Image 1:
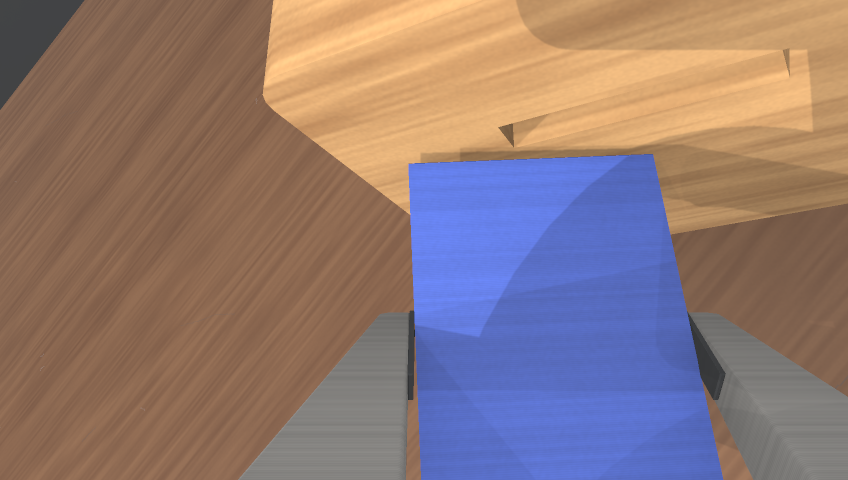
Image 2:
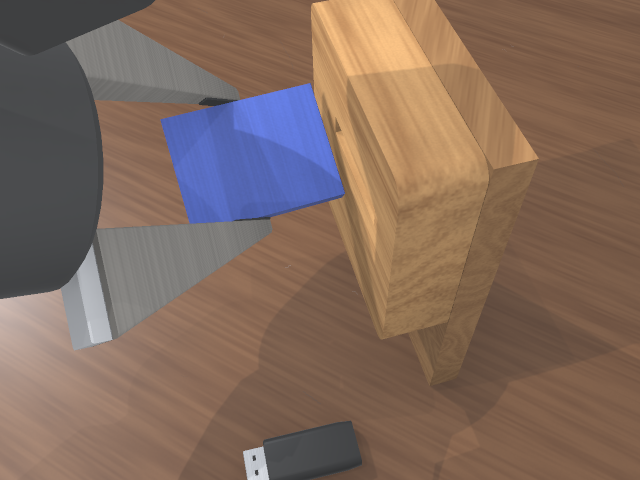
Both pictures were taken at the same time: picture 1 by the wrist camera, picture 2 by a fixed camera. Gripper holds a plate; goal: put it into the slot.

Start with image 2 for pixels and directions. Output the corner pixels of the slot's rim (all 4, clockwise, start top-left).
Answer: [335, 116], [374, 210], [373, 225], [335, 132]

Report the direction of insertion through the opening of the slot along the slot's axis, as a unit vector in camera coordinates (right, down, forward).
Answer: [0.96, -0.23, 0.14]

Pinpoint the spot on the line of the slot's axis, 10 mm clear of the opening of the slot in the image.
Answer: [325, 174]

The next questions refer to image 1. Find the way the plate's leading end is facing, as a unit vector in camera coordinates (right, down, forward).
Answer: [-0.04, -0.91, 0.40]

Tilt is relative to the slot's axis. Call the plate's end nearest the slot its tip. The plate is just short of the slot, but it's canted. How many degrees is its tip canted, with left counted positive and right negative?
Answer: +2.8°

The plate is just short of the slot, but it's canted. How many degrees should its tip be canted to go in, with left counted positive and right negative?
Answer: -2.8°

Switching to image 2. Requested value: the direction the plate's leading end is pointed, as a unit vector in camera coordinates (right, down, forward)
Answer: [0.95, -0.27, 0.16]

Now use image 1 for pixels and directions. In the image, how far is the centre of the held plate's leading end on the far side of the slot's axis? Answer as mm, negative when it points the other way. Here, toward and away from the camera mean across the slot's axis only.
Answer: +9

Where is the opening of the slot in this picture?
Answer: [635, 104]

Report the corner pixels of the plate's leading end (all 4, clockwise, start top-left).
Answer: [408, 162], [652, 153], [641, 171], [409, 180]

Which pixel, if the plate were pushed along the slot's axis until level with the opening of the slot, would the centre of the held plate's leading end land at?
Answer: [526, 147]

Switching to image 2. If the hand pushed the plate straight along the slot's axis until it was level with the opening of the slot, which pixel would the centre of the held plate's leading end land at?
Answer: [337, 138]

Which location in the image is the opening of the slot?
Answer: [353, 168]

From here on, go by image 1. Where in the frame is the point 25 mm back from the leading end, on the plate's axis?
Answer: [545, 301]

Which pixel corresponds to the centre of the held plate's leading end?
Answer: [528, 167]

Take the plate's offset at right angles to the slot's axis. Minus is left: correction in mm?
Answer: 18 mm

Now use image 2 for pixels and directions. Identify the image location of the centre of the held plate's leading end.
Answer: [326, 140]

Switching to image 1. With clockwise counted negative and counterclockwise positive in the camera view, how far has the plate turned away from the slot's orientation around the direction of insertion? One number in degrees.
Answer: -27.8°

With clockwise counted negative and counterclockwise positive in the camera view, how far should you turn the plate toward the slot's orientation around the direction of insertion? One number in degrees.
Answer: +27.8°

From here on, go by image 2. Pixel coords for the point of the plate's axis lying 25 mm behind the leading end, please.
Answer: [260, 157]

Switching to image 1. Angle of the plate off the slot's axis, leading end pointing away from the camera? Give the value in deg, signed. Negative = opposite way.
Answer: +0.5
